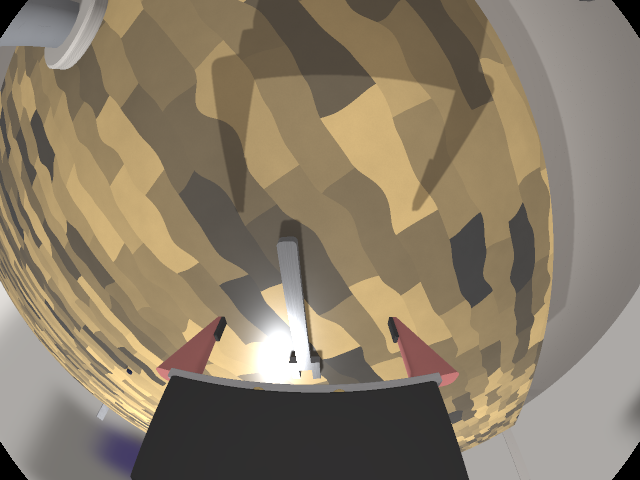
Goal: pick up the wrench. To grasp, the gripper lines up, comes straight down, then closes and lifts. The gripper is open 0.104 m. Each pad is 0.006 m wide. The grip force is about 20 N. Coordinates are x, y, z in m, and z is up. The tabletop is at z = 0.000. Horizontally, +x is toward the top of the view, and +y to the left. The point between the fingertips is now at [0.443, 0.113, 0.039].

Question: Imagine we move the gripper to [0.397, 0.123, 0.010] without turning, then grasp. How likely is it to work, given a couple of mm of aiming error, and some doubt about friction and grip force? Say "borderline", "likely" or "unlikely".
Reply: unlikely

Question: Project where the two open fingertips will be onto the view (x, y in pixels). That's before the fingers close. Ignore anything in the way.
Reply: [238, 334] and [359, 336]

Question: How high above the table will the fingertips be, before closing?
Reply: 0.010 m

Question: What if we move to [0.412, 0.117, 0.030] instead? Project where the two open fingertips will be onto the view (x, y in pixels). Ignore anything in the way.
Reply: [235, 340] and [373, 341]

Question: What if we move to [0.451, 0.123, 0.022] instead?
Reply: [218, 294] and [369, 295]
